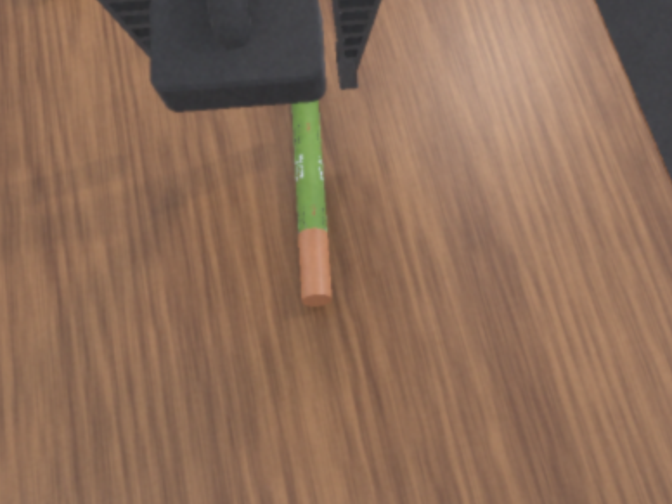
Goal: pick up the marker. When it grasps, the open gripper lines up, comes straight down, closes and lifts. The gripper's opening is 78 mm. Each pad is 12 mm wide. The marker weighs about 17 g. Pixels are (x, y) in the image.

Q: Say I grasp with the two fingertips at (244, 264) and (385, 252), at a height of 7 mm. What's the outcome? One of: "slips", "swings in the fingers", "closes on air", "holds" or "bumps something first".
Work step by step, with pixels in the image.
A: Way in: clear.
The fingers overlap it by 9 mm from their tips.
Width at the pads: 15 mm
Once gripped, the pads press on it head-on.
Weight: about 17 g
Center of mass: (310, 189), 44 mm horizontally from the middle of where it's gripped
The pads can hold that.
Answer: holds
